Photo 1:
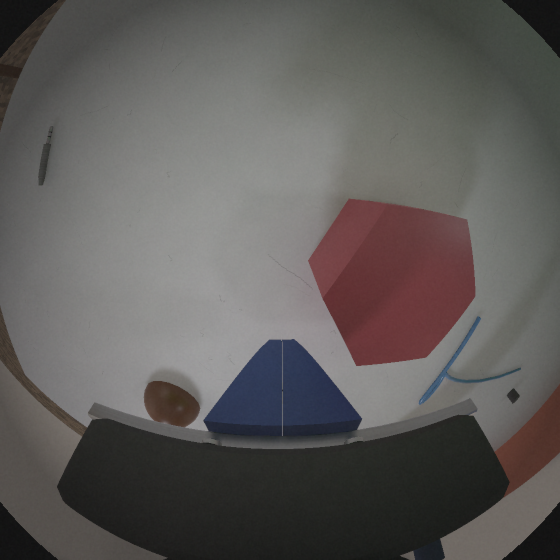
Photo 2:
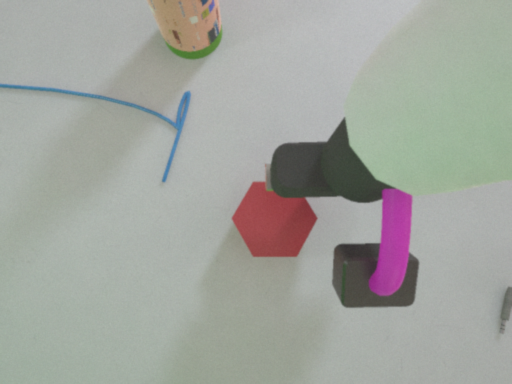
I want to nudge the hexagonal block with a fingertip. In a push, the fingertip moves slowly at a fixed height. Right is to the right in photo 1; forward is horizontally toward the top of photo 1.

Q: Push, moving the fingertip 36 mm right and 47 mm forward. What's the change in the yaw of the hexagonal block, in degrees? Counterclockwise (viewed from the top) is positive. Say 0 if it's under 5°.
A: -40
